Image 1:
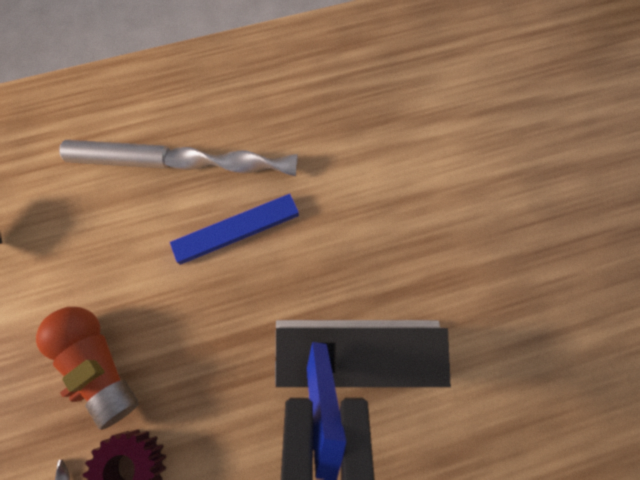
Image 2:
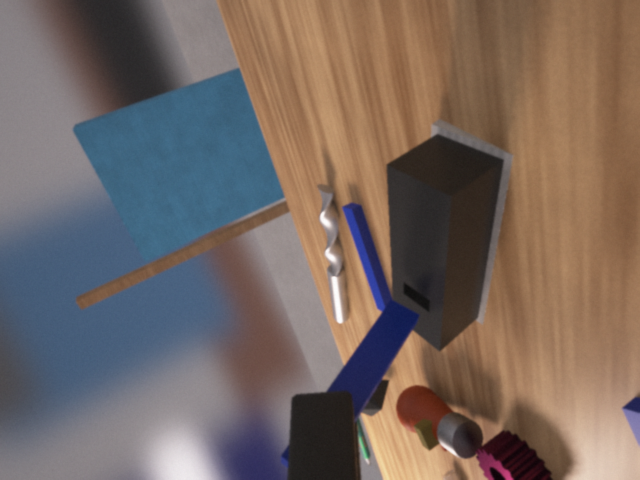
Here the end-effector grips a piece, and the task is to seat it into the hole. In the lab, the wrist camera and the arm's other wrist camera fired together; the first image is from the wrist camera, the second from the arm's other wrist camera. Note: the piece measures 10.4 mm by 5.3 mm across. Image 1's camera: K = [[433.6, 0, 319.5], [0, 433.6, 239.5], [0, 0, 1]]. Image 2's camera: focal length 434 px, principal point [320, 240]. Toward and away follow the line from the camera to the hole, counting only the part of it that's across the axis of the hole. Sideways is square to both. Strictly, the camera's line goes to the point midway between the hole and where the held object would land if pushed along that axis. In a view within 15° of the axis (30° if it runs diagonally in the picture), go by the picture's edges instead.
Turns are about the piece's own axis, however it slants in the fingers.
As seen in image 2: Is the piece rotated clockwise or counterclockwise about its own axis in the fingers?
clockwise
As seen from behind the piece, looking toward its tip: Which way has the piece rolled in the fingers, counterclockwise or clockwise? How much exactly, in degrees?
11° clockwise
